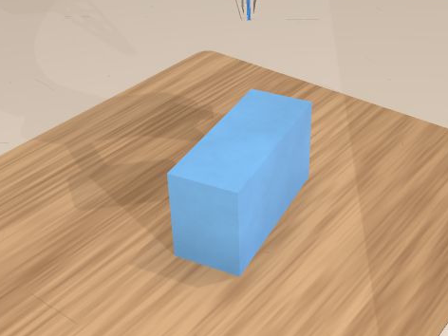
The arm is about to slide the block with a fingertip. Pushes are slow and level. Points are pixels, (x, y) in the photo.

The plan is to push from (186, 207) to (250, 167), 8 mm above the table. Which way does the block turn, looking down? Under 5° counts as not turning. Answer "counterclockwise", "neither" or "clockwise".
clockwise
